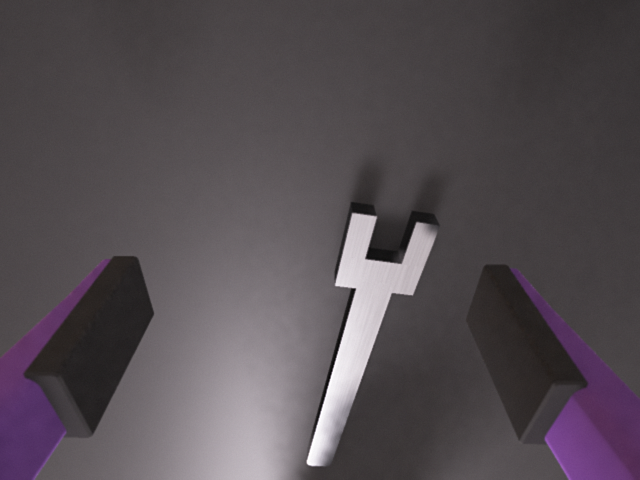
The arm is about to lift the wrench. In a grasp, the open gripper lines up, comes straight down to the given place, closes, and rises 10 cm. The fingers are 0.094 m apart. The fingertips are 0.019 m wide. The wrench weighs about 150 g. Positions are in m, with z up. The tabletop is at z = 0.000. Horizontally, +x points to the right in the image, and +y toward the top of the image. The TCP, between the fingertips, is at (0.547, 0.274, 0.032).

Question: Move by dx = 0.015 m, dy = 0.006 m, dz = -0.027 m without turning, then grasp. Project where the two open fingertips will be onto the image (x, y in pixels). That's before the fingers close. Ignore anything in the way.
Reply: (218, 220) and (496, 227)

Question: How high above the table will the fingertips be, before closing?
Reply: 0.005 m

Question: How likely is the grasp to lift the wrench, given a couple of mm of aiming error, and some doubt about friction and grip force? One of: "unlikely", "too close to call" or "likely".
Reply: too close to call
